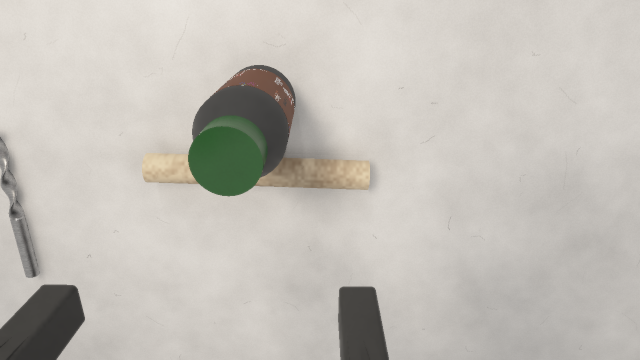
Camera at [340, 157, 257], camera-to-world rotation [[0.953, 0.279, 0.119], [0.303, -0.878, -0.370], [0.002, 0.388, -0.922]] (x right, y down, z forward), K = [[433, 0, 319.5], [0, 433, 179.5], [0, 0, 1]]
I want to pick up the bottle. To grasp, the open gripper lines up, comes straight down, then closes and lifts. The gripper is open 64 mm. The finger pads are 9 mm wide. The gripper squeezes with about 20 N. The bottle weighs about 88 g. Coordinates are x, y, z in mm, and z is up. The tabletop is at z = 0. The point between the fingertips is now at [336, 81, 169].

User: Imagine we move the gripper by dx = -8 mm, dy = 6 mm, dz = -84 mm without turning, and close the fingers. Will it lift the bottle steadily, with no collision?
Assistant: Yes.

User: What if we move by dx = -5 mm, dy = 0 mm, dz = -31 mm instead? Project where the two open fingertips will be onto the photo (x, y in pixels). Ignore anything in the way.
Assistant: [117, 234] and [320, 235]
